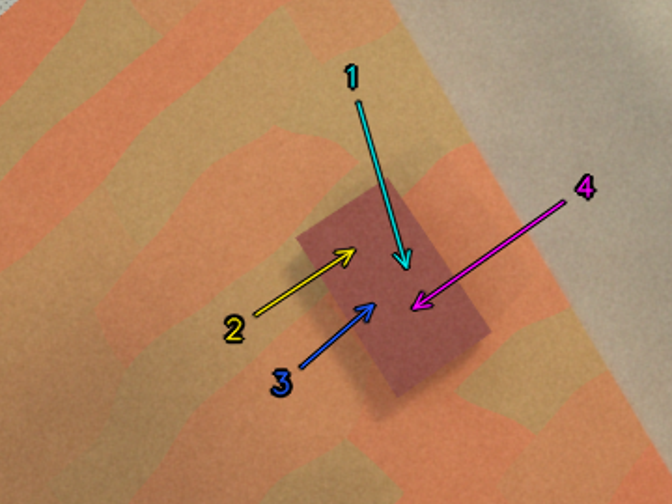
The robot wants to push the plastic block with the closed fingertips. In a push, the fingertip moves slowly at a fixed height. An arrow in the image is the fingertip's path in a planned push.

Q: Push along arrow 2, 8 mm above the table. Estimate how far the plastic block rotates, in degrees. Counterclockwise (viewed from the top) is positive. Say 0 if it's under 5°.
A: -26
